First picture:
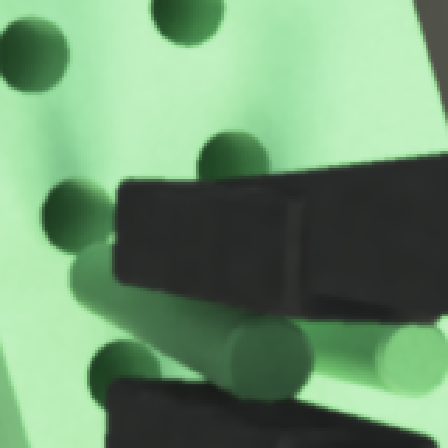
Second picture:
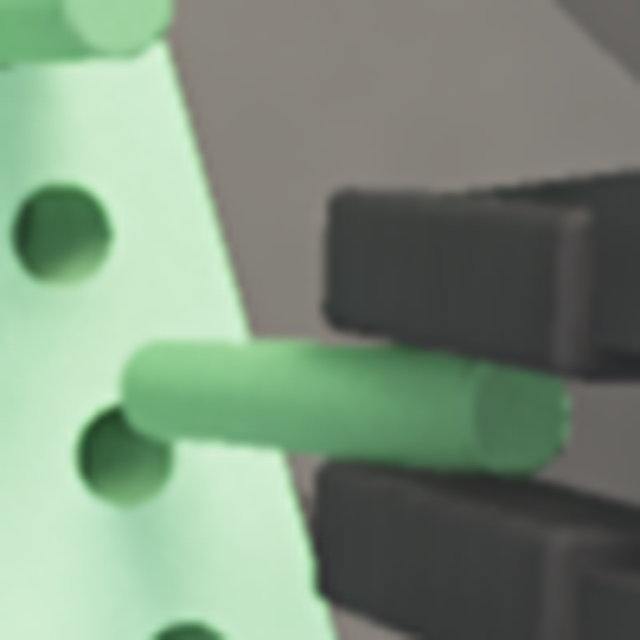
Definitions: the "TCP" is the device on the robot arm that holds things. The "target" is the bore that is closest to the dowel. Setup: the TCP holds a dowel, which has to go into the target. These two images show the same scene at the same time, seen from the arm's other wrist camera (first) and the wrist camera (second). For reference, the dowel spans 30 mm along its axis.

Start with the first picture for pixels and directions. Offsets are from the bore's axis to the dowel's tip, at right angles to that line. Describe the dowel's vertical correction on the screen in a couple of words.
Move it up

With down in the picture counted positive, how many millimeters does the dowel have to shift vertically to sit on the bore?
-4.1 mm

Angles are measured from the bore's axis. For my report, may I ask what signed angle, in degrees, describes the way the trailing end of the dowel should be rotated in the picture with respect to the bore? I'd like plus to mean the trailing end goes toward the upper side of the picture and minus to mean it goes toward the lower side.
+5°

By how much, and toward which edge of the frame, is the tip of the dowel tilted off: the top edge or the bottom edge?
5° toward the top edge

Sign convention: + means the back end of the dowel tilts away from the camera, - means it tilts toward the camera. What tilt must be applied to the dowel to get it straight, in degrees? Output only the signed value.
+6

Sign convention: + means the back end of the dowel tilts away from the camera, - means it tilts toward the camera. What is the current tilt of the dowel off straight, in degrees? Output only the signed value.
-6

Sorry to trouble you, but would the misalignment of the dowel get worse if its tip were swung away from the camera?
Yes
